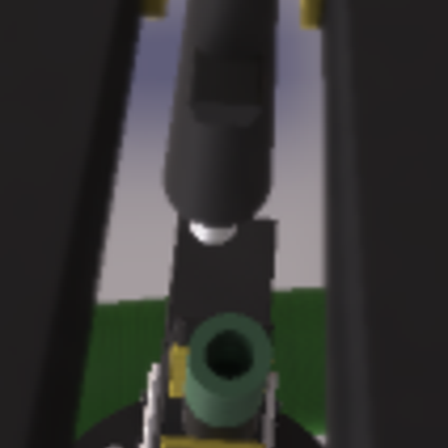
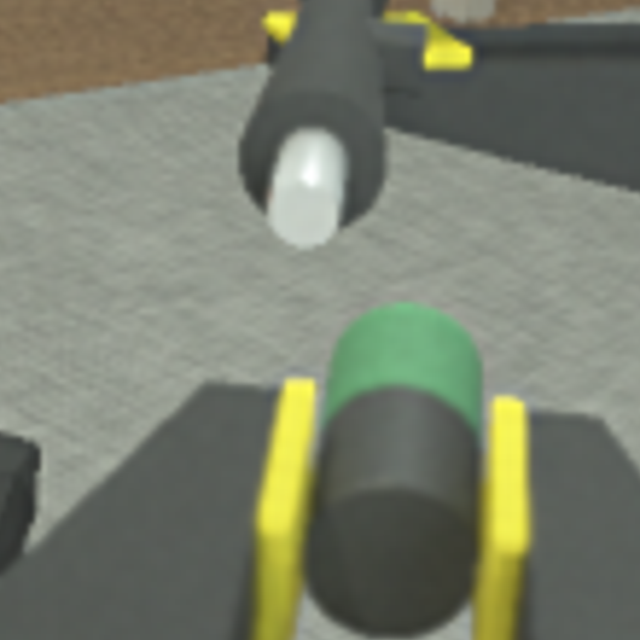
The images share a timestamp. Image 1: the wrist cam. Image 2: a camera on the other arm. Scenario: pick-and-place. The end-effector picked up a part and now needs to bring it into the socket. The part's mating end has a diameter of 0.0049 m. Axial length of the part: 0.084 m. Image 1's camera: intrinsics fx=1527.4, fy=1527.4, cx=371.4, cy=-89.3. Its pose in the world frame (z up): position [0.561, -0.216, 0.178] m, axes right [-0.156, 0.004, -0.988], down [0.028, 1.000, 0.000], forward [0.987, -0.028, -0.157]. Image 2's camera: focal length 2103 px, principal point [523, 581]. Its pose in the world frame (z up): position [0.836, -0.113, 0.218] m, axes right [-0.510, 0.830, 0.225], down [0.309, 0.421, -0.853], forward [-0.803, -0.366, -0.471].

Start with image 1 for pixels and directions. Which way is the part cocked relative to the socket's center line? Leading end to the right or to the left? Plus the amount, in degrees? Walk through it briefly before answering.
Leading end at [214, 222]
30 mm back along its center line: [225, 84]
If it were straight, that would be at [227, 88]
The difference has a component of 2.1 px to the left
At about 11.34 px/mm, that's 2.1 / 11.34 = 0.2 mm
Its back end leans asin(0.2 / 30) = 0° that way
Answer: 0 degrees

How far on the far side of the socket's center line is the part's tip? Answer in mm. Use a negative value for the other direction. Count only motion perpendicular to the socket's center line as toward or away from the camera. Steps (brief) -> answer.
Image 1: leading end at [214, 222], socket at [229, 354]
Image 2: leading end at [303, 214], socket at [406, 375]
Let g be the gap along the axis, d the offset away from image 1's camera, and s the offset to the right in image 1
s ≈ -3.4 mm
In image 1 it looks 12.9 mm out along the axis: 0.31 g + 0.95 d + 0.03 s = 12.9
In image 2 it looks 10.2 mm out along the axis: 0.41 g - 0.02 d - 0.91 s = 10.2
Solving: g = 17.7 mm, d = 7.9 mm
Answer: +7.9

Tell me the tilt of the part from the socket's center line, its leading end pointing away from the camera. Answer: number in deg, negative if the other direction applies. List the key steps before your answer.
If it were straight, the part would be seen about 23° from end-on
It's seen about 24° from end-on
Its back end leans 24 - 23 = 1° further from the camera, so its leading end points nearer to the camera
Answer: -1

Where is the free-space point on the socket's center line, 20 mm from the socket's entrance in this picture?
[239, 290]

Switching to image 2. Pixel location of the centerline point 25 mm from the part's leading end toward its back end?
[323, 103]

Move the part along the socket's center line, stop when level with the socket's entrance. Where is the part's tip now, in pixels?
[280, 315]

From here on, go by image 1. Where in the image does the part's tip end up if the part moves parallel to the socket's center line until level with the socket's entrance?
[207, 284]

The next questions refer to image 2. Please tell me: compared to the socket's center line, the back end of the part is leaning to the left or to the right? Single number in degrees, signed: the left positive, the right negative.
+1
